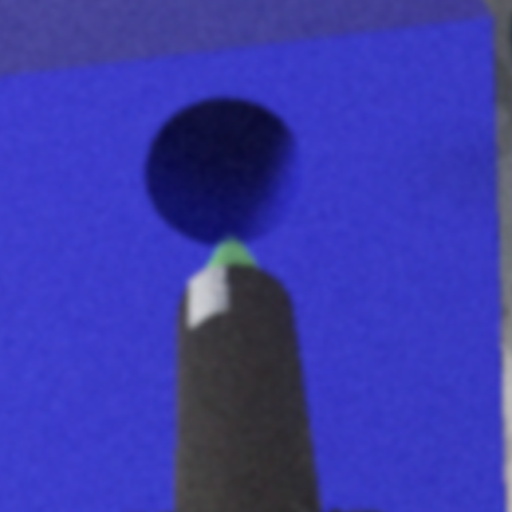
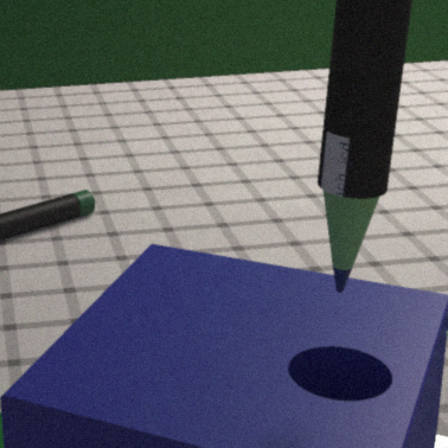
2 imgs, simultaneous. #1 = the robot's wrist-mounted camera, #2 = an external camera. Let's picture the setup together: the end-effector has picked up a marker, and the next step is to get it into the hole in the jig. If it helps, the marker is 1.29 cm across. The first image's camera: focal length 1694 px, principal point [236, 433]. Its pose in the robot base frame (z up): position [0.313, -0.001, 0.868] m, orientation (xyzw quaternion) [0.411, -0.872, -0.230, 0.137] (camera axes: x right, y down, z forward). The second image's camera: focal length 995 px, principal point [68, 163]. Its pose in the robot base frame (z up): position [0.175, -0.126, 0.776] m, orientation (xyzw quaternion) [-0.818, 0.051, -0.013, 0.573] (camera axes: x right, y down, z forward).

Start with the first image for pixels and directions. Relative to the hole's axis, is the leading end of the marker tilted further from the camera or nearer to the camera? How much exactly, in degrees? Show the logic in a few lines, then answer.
If it were straight, the marker would be seen about 25° from end-on
It's seen about 22° from end-on
Its back end leans 25 - 22 = 3° nearer to the camera, so its leading end points further from the camera
Final answer: further, 3°
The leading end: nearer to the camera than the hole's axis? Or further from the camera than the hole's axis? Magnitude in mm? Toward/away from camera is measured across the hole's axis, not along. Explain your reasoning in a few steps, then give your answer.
The first image: leading end at [231, 239], hole at [224, 173]
The second image: leading end at [339, 291], hole at [339, 372]
Let g be the gap along the axis, d the offset away from the first image's camera, and s the offset to the right in the first image
s ≈ -0.1 mm
In the first image it looks 7.9 mm out along the axis: 0.38 g + 0.93 d = 7.9
In the second image it looks 15.8 mm out along the axis: 0.85 g + 0.1 d - 0.51 s = 15.8
Solving: g = 18.4 mm, d = 1.0 mm
Final answer: further, 1.0 mm
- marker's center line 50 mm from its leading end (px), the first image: [243, 440]
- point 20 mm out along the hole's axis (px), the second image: [345, 284]
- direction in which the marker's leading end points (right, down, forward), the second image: [-0.01, 0.94, 0.35]
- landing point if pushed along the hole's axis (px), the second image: [334, 371]
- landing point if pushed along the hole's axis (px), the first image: [224, 181]
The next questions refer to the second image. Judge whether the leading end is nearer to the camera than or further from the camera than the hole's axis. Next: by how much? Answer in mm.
further, 0.3 mm
